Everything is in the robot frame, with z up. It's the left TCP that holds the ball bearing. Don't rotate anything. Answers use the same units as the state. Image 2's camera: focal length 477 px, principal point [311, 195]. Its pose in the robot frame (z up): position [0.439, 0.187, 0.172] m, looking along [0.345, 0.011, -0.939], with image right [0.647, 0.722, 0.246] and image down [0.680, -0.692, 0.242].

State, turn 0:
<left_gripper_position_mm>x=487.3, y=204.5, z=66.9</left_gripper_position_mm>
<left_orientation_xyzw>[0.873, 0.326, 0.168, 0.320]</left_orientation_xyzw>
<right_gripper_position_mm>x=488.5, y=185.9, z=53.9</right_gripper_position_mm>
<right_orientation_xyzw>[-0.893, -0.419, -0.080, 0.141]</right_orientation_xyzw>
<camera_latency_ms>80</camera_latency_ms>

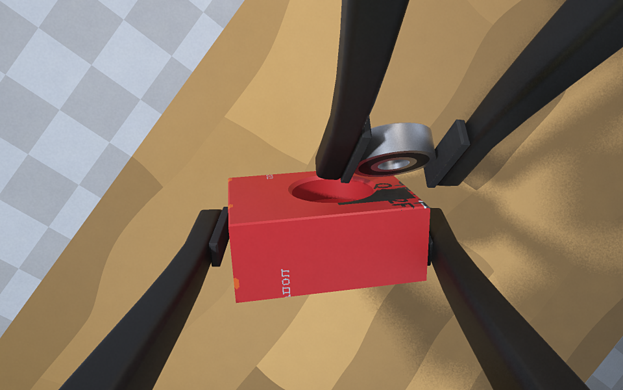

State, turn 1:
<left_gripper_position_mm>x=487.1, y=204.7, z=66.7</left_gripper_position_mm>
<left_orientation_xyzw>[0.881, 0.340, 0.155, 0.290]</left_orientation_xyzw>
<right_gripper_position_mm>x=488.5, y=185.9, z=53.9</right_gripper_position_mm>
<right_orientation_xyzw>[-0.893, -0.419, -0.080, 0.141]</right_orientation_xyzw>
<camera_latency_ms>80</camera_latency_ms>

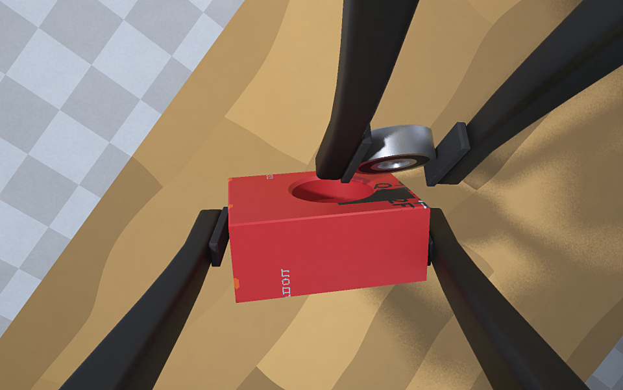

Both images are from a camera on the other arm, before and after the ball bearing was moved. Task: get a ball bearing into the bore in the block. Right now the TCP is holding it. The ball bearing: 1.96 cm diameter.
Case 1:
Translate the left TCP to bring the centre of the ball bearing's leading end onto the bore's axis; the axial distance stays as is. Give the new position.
x=478.7, y=195.2, z=58.7
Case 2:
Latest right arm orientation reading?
[-0.893, -0.419, -0.080, 0.141]
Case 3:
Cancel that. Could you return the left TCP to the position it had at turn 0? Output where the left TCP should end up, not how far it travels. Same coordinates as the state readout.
x=487.3, y=204.5, z=66.9
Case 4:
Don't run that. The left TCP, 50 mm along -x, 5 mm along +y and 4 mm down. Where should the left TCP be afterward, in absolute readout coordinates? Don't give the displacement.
x=437.1, y=209.7, z=62.7
